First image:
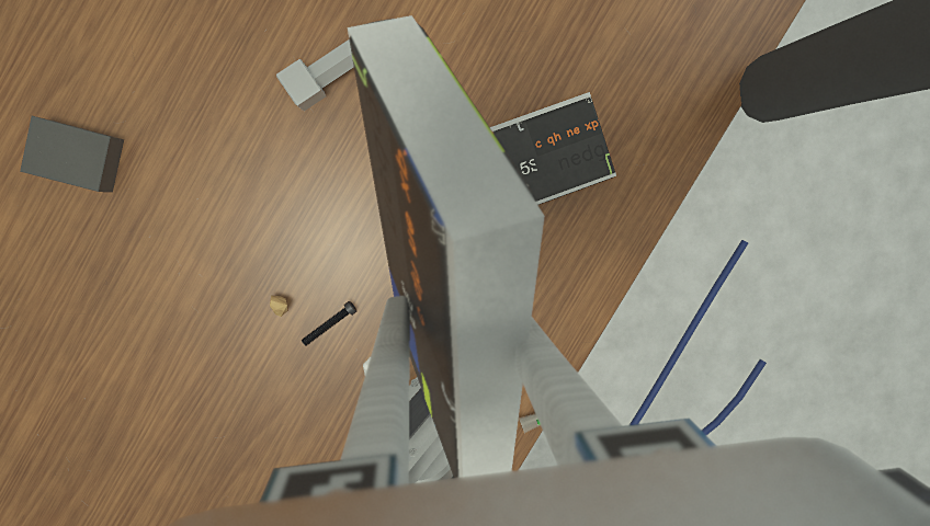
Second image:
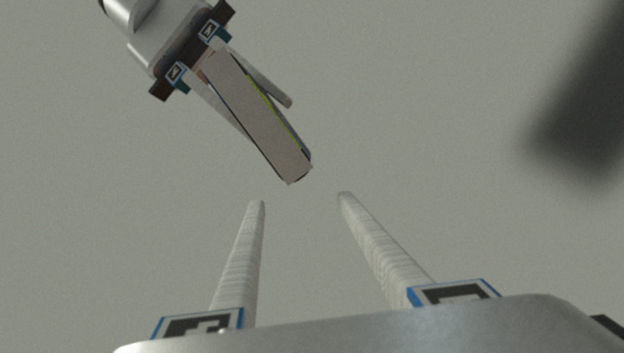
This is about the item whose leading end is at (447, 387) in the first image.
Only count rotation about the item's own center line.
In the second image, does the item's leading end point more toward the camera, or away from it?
Toward
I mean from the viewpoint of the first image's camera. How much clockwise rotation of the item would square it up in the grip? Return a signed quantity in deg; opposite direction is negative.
+14
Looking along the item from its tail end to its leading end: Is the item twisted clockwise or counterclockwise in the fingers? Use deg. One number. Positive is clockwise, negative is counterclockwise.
-14
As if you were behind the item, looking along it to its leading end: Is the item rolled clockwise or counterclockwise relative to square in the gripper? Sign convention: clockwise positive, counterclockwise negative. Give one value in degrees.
-14
